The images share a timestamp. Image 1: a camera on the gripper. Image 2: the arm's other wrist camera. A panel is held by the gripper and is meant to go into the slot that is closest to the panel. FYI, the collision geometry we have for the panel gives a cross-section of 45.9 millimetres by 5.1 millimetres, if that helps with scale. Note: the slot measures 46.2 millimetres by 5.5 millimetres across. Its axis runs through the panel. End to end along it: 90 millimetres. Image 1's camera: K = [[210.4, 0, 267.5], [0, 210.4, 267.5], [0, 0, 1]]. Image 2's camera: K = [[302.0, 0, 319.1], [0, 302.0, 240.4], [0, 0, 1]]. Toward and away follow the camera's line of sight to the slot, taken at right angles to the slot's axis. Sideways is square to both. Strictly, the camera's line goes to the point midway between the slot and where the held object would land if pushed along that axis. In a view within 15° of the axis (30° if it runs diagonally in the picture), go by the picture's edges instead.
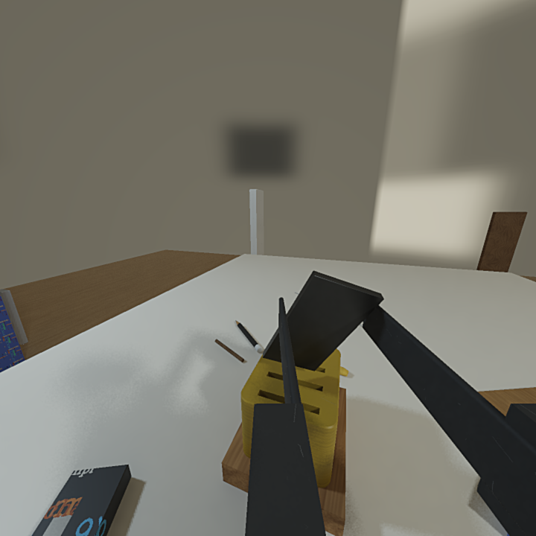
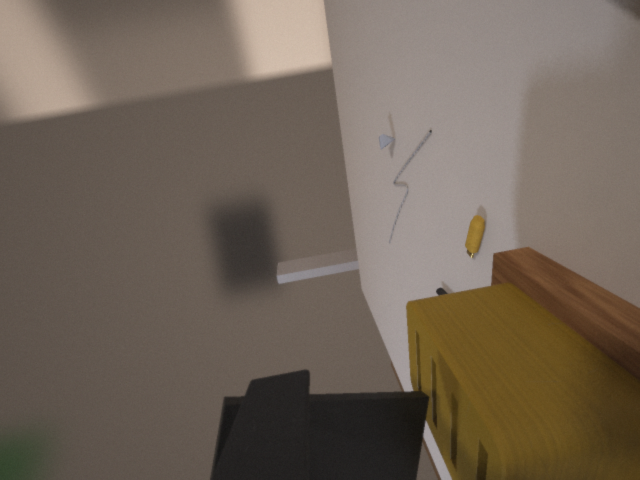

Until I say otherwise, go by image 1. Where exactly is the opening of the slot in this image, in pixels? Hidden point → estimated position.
[294, 380]

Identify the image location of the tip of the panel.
[288, 361]

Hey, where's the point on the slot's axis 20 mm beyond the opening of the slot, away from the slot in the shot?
[294, 360]

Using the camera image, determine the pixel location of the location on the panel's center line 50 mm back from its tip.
[317, 325]

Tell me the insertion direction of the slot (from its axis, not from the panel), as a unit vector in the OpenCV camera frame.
[0.00, 0.96, 0.27]

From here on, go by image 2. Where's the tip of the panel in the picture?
[418, 443]

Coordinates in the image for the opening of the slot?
[453, 433]

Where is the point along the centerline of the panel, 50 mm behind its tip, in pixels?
[317, 454]

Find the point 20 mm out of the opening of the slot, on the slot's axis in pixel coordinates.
[409, 441]

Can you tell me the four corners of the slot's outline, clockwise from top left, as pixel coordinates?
[451, 391], [457, 402], [456, 471], [450, 458]

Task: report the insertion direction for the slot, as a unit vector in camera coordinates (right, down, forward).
[0.98, -0.18, 0.02]

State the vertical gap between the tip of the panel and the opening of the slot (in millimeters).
15.8 mm

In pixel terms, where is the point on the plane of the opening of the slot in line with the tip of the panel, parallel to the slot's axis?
[451, 436]

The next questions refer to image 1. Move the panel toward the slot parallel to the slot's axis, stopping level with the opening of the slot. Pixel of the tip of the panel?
[288, 377]

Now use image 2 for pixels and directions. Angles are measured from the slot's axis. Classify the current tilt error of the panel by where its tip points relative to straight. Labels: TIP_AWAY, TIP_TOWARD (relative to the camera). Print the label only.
TIP_AWAY

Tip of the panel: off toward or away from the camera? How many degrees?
Away, 28°

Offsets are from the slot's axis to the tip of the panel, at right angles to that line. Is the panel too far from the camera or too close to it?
Too far from the camera, by 5.4 mm.

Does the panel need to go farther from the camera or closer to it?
Closer to the camera, by 5.4 mm.

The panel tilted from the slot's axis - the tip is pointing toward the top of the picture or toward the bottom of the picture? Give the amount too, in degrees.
down, 3°

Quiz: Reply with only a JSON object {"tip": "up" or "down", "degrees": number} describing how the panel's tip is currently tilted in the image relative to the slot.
{"tip": "down", "degrees": 3}

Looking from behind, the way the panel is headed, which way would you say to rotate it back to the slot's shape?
Clockwise.

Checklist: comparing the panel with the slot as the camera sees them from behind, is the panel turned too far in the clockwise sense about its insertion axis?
No

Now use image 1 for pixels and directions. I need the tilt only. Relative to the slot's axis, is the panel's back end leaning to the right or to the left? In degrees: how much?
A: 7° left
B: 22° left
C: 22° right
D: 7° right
C
